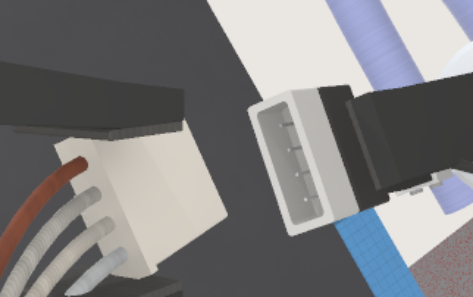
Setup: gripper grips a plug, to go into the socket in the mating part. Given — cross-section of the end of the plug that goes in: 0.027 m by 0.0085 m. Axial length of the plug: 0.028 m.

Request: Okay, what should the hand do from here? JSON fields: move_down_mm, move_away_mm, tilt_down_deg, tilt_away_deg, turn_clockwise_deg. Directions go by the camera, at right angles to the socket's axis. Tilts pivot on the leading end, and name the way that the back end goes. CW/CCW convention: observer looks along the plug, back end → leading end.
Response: {"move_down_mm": 4.6, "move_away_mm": -7.5, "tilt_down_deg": -11, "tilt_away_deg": 1, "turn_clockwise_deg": 0}

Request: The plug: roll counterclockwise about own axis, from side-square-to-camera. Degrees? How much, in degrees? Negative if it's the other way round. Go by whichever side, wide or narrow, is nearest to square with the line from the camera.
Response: -4

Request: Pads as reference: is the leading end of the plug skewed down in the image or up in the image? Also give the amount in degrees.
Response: up, 10 deg

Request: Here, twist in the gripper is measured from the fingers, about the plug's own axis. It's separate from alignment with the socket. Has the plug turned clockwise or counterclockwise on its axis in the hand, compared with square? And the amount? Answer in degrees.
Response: counterclockwise, 23 deg
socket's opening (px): (289, 163)
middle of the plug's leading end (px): (187, 162)
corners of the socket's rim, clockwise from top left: (255, 113), (286, 100), (325, 215), (293, 226)
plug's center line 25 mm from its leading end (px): (112, 203)
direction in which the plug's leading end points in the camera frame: [0.45, -0.17, 0.88]
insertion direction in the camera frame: [0.52, 0.00, 0.86]
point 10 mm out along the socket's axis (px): (266, 168)
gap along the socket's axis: 27.2 mm
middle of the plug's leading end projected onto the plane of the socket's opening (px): (259, 148)
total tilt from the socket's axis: 11 deg
